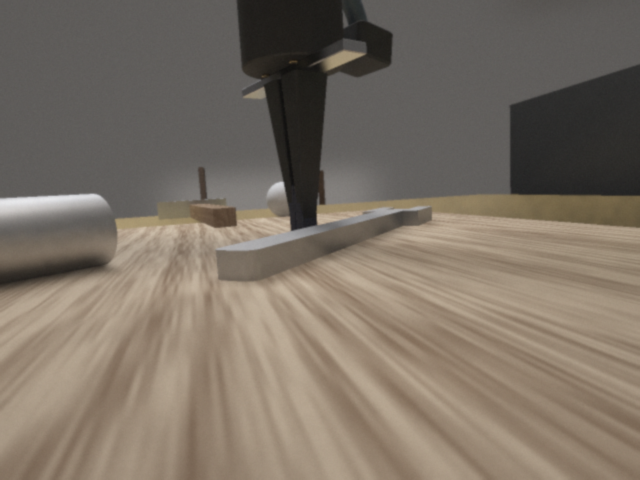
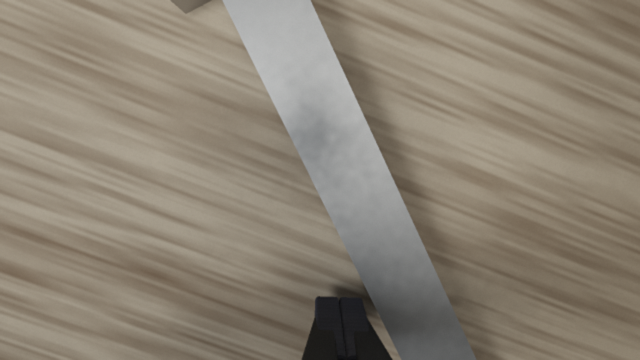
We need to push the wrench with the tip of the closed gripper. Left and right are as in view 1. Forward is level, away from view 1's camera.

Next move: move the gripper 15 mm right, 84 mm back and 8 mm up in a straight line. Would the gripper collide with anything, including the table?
Yes
